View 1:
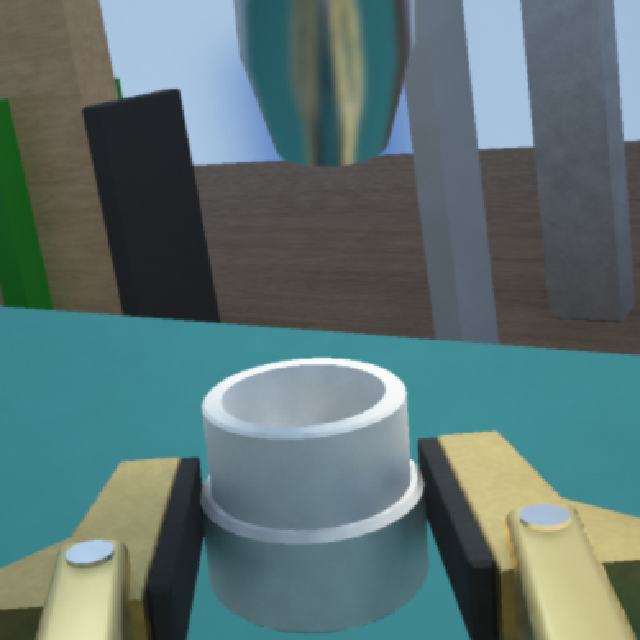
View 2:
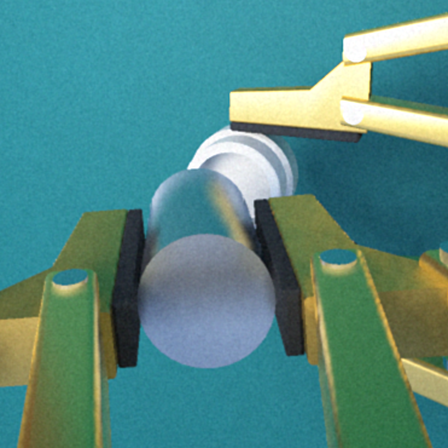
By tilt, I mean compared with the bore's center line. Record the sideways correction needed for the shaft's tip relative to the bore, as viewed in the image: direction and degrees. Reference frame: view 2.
Right, 16°

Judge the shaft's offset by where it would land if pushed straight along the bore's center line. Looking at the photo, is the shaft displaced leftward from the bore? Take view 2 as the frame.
Yes

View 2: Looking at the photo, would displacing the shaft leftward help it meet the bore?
No

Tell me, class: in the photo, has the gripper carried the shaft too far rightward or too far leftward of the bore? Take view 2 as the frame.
It has carried it too far leftward.

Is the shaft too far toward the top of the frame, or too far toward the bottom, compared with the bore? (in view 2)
Too far toward the top

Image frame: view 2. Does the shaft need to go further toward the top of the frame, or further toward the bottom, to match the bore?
Further toward the bottom

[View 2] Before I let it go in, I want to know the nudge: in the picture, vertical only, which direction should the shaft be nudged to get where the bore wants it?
Down
